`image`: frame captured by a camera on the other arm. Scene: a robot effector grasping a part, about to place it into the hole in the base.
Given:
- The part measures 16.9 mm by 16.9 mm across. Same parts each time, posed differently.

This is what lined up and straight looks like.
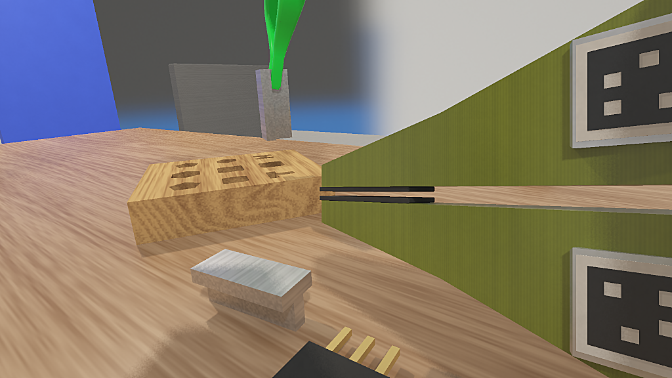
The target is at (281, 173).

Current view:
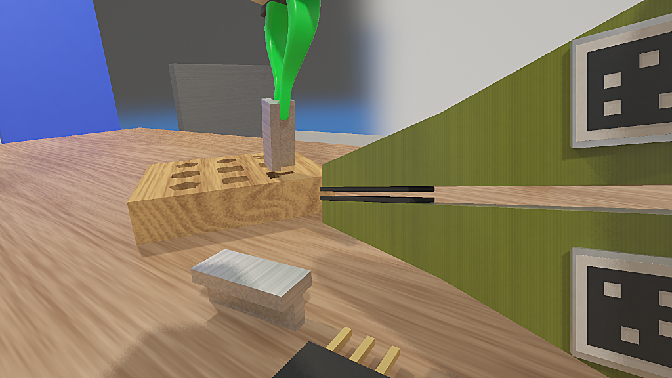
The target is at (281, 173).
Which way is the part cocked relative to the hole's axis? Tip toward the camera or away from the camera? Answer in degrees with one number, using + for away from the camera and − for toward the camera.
8
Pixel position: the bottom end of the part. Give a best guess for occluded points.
(280, 165)

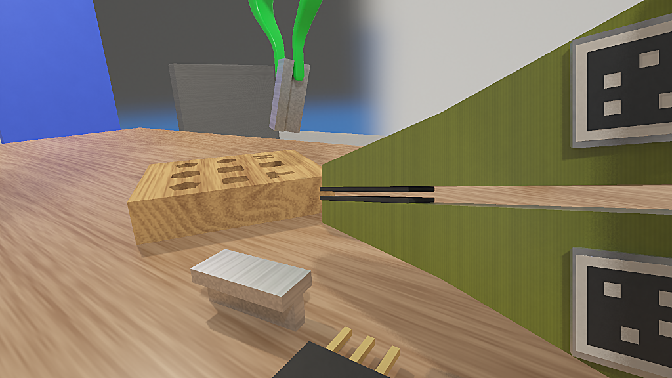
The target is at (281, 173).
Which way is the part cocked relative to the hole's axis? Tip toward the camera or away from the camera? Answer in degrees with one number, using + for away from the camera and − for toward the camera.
-1
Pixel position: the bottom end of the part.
(285, 130)

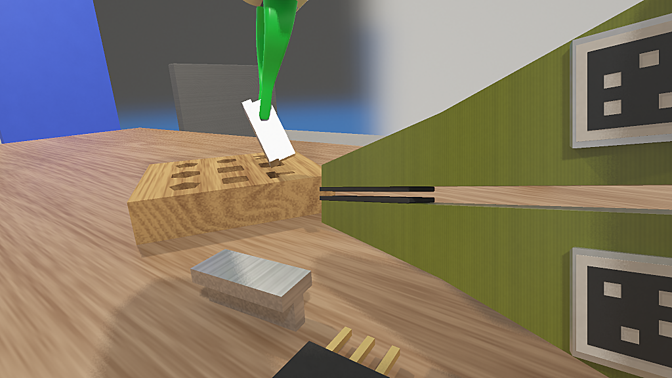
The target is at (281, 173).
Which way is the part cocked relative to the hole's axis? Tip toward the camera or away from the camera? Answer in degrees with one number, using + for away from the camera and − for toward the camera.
-26
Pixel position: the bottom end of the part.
(283, 159)

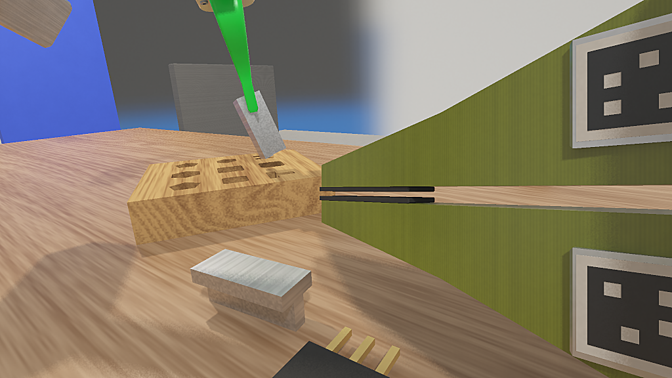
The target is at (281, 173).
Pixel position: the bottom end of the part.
(274, 153)

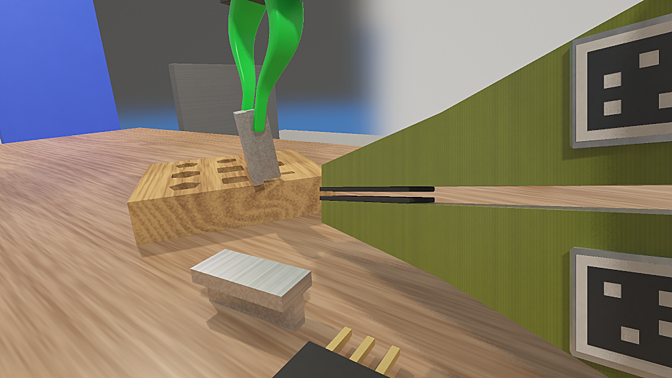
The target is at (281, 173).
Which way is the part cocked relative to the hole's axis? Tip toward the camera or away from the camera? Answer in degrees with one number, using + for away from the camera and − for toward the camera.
1
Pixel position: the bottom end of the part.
(266, 178)

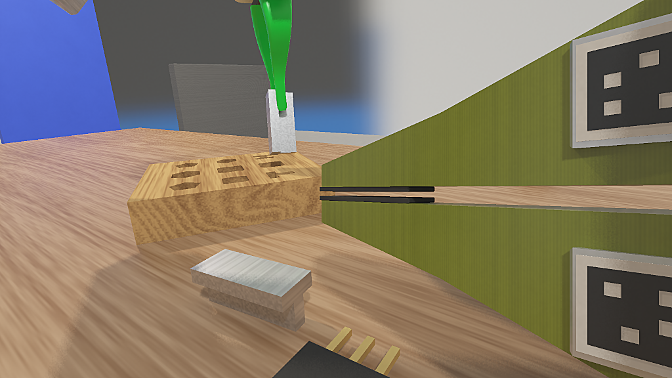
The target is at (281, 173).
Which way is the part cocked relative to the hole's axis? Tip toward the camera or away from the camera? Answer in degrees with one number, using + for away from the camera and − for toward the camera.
-17
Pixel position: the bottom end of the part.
(283, 153)
